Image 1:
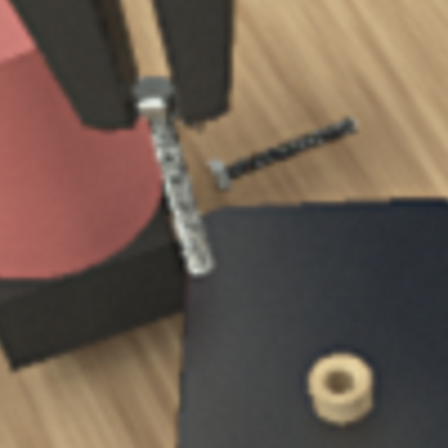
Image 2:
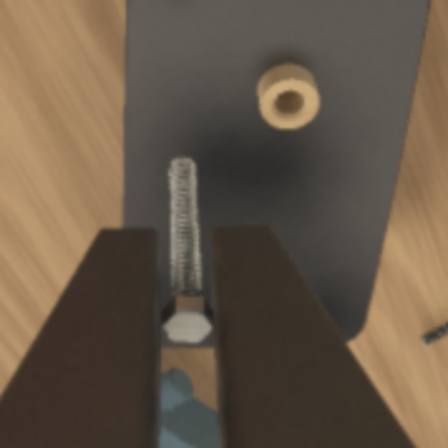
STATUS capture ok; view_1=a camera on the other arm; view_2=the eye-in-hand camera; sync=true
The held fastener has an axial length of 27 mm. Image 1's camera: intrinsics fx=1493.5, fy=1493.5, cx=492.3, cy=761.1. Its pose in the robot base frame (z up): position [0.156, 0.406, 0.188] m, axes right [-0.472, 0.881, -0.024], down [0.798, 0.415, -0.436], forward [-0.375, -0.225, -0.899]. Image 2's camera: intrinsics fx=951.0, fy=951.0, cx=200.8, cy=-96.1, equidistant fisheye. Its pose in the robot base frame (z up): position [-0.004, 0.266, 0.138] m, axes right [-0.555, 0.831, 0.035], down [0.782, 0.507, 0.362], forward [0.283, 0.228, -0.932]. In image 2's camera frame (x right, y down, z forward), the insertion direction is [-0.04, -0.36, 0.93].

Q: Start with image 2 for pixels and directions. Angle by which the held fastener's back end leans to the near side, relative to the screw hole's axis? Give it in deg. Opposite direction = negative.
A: 0.0
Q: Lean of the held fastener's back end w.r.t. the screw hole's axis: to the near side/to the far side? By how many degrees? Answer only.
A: 0.0°
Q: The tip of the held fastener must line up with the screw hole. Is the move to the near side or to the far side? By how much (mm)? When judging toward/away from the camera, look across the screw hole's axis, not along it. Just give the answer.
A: 5.7 mm to the far side
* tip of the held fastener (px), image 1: [200, 266]
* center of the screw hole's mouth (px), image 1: [339, 379]
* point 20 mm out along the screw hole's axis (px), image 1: [321, 271]
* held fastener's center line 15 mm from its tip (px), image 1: [175, 172]
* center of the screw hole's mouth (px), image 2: [289, 104]
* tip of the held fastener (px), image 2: [182, 166]
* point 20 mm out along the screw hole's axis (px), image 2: [308, 193]
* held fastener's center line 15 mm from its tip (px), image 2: [185, 249]
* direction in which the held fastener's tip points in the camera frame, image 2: [-0.04, -0.36, 0.93]
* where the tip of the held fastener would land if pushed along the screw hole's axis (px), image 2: [180, 83]
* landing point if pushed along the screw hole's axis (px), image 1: [228, 367]
